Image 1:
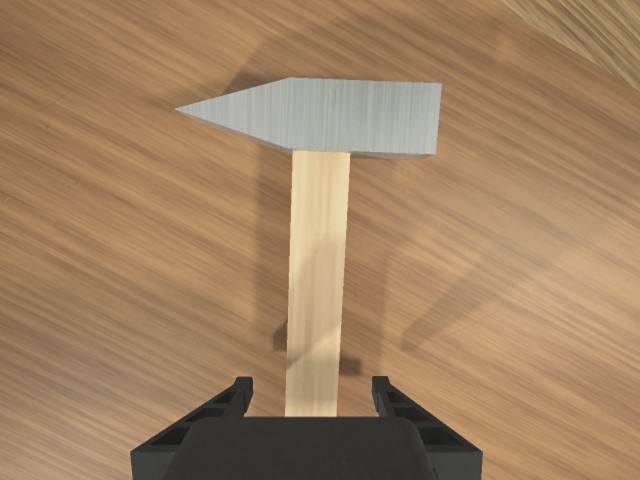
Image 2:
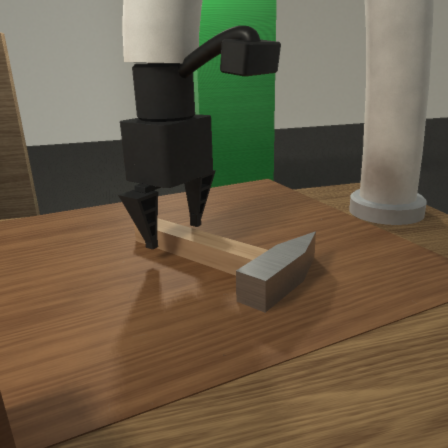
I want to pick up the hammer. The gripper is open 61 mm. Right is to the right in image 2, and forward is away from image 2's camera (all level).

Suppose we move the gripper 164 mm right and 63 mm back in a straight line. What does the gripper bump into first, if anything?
The hammer
